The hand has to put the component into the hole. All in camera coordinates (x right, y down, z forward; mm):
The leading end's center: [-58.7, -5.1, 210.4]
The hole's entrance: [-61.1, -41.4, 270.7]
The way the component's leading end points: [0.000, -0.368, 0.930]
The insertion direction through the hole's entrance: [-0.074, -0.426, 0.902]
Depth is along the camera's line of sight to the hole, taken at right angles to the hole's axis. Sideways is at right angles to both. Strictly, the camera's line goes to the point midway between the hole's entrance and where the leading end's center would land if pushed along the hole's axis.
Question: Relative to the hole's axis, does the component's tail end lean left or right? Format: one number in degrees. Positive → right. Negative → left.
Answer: -5.4
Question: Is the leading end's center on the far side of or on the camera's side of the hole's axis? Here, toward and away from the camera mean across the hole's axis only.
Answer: far side
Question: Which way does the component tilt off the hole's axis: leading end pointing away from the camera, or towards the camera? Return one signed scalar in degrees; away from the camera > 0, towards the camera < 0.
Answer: 1.3
